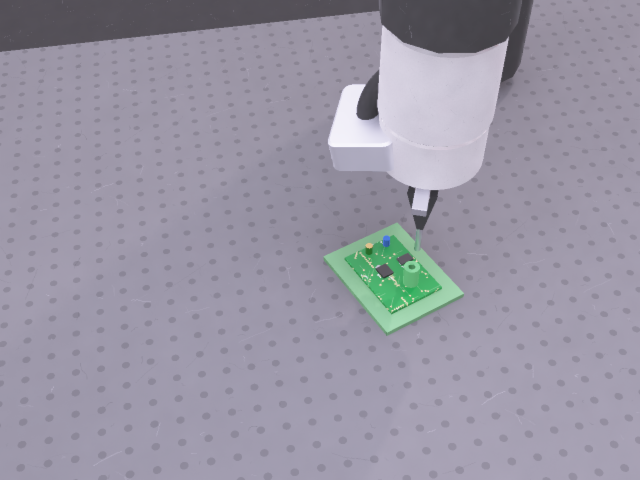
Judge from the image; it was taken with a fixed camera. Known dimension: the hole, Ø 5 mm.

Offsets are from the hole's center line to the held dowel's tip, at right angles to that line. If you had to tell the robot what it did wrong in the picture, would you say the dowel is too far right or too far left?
I'd say it's too far right.
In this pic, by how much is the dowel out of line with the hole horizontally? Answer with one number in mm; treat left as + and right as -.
-3 mm
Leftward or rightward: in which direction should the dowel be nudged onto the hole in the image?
Leftward
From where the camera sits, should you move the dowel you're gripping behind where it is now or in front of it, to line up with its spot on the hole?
In front
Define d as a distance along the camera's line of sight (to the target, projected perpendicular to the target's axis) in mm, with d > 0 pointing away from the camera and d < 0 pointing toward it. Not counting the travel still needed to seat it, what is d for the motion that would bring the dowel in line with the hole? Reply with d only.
-8
